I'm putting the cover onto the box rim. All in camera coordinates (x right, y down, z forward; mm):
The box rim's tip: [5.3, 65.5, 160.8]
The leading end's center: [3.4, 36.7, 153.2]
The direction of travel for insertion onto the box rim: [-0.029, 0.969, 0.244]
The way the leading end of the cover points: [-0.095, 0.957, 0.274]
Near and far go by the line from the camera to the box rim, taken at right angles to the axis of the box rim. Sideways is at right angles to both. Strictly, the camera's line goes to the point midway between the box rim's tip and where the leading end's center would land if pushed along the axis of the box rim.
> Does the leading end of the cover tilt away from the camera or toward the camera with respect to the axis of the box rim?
away

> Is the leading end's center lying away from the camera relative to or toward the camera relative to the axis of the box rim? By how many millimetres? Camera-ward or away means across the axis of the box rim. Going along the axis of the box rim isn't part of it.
toward, 0.4 mm

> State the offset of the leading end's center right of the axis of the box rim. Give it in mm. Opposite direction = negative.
-2.7

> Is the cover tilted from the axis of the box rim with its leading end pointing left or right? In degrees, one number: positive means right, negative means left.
-3.9
